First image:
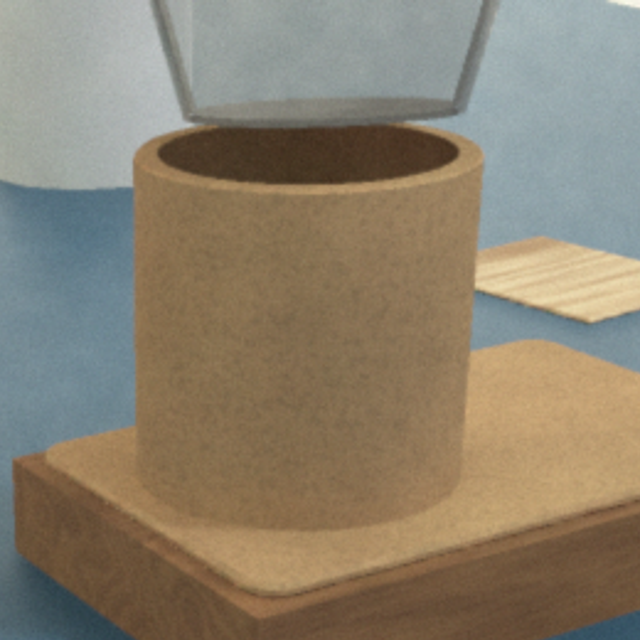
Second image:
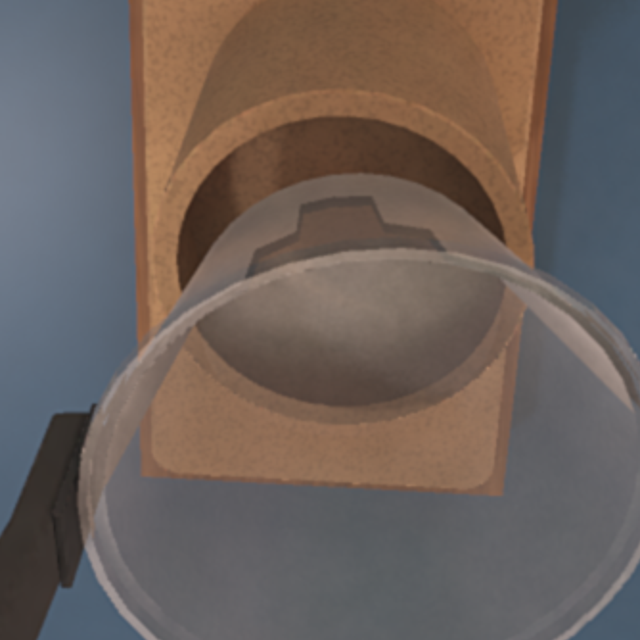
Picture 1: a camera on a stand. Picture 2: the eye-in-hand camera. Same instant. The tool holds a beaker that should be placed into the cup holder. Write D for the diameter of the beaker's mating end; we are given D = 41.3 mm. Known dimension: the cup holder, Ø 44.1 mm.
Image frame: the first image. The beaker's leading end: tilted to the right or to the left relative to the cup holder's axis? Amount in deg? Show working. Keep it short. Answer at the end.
Leading end at [323, 114]
10 mm back along its center line: [323, 43]
If it were straight, that would be at [325, 44]
The difference has a component of 1.7 px to the left
At about 6.94 px/mm, that's 1.7 / 6.94 = 0.2 mm
Its rear end leans asin(0.2 / 10) = 1° that way, so its leading end points to the right
Answer: 1° right
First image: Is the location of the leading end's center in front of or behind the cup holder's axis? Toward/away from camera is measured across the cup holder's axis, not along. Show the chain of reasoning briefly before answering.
The first image: leading end at [323, 114], cup holder at [306, 150]
The second image: leading end at [350, 312], cup holder at [341, 268]
Let g be the gap along the axis, d the offset away from the first image's camera, and s the offset to the right in the first image
s ≈ 2.2 mm
In the first image it looks 5.2 mm out along the axis: 0.98 g + 0.21 d = 5.2
In the second image it looks 1.5 mm across the axis (right is positive): 0.81 d - 0.59 s = 1.5
Solving: g = 4.6 mm, d = 3.5 mm
Answer: Behind
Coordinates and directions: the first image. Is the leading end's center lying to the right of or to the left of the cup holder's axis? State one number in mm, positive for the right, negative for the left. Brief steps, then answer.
Leading end at [323, 114], cup holder at [306, 150]
Gap along the axis ≈ 4.6 mm
Pushed straight in, it lands at [322, 145]
Its miss has a component of 15.1 px to the right
Scale that way ≈ 6.82 px/mm
Offset = 15.1 / 6.82 = 2.2 mm
Answer: +2.2
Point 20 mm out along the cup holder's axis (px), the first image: [311, 9]
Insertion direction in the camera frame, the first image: [0.03, 0.90, 0.44]
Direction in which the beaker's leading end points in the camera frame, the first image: [0.04, 0.94, 0.33]
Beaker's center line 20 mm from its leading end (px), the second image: [365, 416]
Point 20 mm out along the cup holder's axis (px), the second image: [336, 356]
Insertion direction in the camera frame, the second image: [0.04, -0.36, 0.93]
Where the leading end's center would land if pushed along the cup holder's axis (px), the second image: [351, 294]
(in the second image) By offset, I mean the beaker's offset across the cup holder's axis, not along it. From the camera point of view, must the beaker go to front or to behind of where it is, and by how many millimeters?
To front, 3.8 mm
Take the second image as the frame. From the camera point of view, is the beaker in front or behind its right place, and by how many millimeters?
Behind, 3.8 mm
